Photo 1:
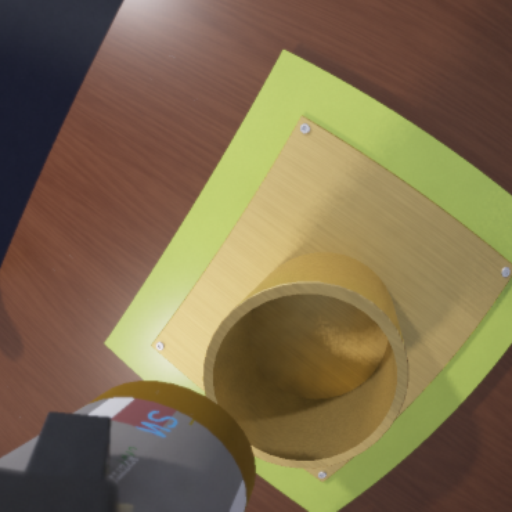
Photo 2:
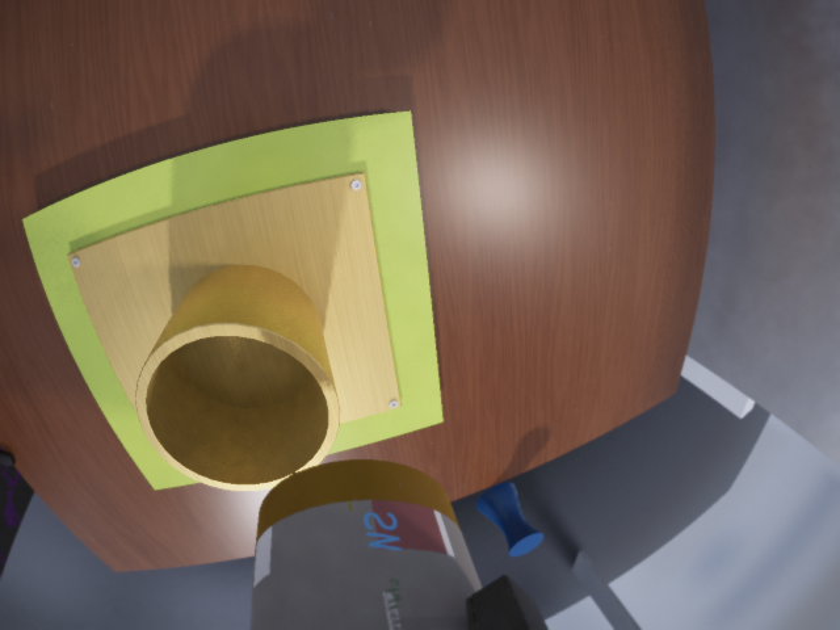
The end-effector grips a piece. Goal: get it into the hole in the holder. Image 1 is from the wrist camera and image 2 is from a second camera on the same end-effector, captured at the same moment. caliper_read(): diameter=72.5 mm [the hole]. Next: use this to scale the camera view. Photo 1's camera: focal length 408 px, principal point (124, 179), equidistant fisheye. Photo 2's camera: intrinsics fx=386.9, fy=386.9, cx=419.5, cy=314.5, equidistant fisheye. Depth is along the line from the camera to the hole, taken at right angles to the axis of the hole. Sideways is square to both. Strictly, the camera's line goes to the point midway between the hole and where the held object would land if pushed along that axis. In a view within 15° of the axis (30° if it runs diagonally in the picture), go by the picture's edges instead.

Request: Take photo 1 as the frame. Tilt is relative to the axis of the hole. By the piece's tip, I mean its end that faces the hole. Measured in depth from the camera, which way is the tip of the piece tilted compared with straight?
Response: Away from the camera
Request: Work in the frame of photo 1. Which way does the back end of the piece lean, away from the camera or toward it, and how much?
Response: Toward the camera, 5 degrees.
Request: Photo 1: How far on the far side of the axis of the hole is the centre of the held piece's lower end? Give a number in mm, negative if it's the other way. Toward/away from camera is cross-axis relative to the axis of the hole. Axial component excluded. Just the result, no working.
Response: +29.2
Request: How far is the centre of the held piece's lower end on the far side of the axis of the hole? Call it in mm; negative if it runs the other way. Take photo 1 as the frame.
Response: +29.2
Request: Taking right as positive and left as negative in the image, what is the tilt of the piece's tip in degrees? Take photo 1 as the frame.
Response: -3°
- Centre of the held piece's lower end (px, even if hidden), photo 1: (163, 460)
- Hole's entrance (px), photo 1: (302, 385)
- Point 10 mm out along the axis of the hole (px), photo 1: (297, 397)
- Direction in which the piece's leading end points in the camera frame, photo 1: [0.45, 0.08, 0.89]
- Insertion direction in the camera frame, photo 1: [0.53, 0.01, 0.85]
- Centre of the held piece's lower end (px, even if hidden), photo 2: (355, 521)
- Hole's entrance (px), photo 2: (236, 421)
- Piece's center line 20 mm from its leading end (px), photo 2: (362, 572)
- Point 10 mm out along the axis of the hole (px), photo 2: (234, 438)
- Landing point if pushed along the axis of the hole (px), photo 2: (335, 441)
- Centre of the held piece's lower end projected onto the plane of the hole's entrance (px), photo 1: (208, 407)
